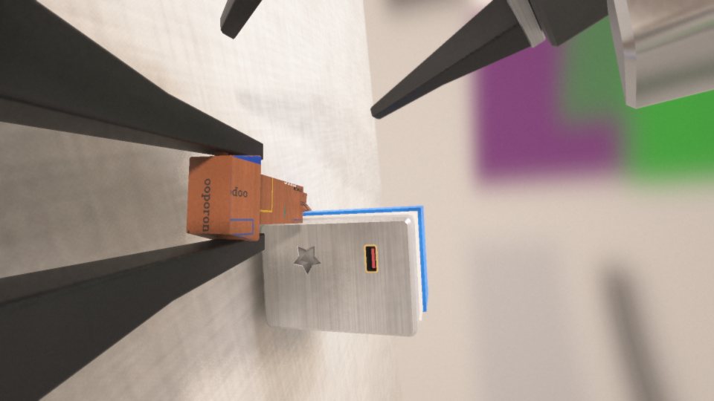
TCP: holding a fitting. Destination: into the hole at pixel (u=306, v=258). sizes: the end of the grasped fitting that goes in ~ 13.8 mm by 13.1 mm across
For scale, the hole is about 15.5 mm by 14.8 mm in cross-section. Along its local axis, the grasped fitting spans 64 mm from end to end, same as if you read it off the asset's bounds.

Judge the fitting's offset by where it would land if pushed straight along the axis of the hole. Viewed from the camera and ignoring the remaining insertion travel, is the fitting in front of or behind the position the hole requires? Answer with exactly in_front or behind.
in_front

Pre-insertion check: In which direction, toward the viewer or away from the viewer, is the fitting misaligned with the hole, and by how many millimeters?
Toward the viewer, 9.8 mm

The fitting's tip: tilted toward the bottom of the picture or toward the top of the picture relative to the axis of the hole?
Down

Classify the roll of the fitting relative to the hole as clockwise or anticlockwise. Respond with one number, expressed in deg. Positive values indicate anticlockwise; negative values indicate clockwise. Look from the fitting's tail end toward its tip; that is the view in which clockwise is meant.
-3

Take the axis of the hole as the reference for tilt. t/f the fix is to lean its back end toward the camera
false

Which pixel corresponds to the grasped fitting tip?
(298, 205)

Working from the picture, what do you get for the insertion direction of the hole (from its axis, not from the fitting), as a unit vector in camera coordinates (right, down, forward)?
[0.26, -0.02, 0.97]

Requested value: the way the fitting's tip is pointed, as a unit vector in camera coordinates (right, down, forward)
[0.19, 0.06, 0.98]

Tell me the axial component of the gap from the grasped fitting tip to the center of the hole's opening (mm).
12.2 mm

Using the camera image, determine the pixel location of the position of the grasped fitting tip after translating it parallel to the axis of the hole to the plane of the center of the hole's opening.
(309, 204)
